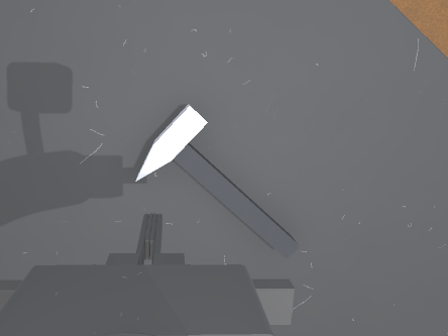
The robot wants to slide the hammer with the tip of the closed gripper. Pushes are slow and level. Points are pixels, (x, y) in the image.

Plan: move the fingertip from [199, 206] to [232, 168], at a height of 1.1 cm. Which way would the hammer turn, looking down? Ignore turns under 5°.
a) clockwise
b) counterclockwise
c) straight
b
